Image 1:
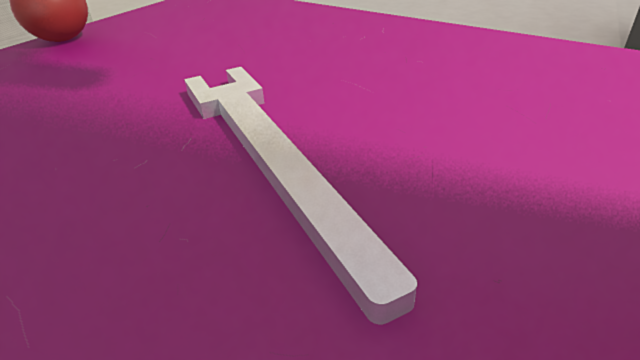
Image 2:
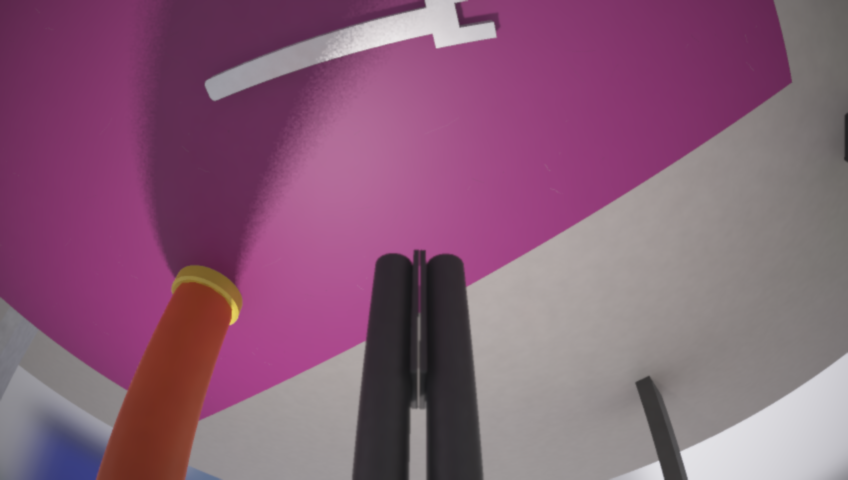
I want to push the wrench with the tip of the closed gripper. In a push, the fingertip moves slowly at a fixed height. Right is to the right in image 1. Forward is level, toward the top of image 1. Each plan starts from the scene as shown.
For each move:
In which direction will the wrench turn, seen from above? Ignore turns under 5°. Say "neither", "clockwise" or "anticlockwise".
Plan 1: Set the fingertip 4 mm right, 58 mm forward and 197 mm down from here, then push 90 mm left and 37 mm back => anticlockwise
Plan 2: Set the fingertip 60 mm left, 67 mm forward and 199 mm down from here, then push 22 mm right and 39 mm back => neither
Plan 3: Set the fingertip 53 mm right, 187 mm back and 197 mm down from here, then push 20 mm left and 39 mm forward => neither
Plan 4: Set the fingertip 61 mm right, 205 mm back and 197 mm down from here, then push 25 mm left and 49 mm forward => neither
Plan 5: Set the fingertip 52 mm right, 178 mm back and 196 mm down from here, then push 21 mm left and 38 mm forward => neither
